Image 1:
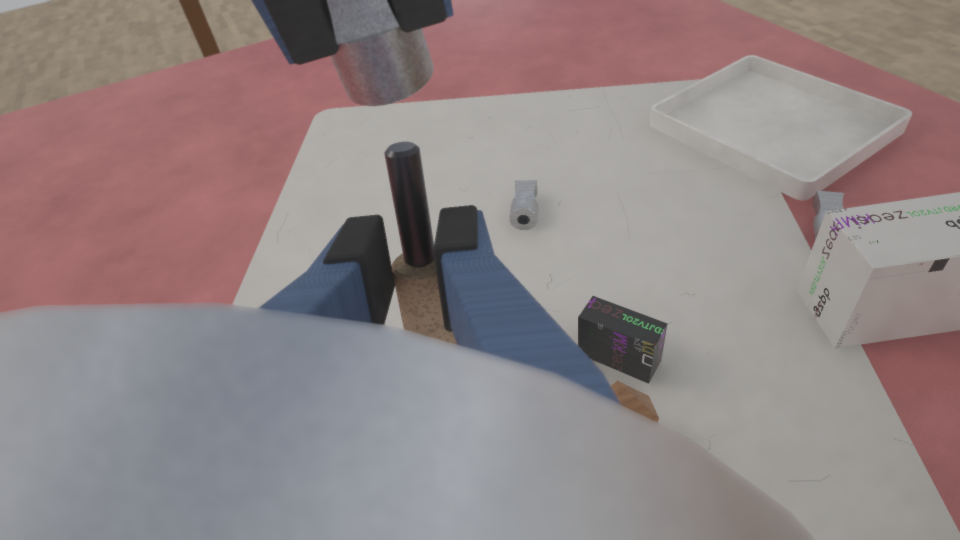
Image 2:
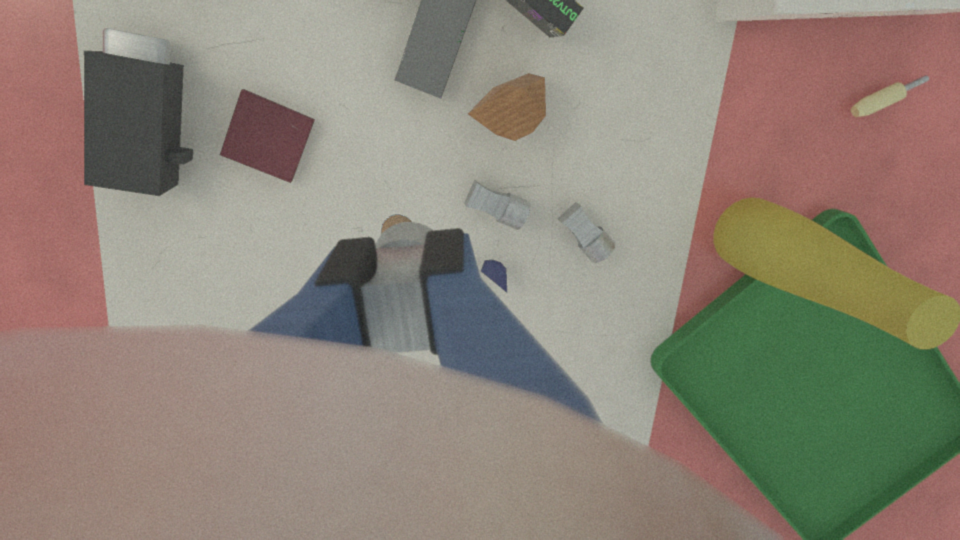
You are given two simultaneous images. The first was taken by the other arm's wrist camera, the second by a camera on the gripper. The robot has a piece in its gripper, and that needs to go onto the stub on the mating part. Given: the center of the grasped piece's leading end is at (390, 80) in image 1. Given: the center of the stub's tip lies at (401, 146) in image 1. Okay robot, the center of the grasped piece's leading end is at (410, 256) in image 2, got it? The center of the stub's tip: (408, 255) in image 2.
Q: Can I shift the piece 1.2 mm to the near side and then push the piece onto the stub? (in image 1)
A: No. Tilt the piece's back end 10 deg right and 13 deg to the far side, pivoting on its leading end. Then make that move, and guide it straight on.
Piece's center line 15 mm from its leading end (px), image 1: (363, 7)
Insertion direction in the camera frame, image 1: [0.09, 0.84, 0.54]
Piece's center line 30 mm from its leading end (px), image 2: (398, 310)
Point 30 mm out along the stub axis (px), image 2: (415, 270)
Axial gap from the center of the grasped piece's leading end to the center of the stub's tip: 13.4 mm
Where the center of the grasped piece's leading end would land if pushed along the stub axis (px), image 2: (408, 250)
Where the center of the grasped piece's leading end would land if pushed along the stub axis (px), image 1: (401, 144)
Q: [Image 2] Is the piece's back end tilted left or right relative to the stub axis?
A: Left
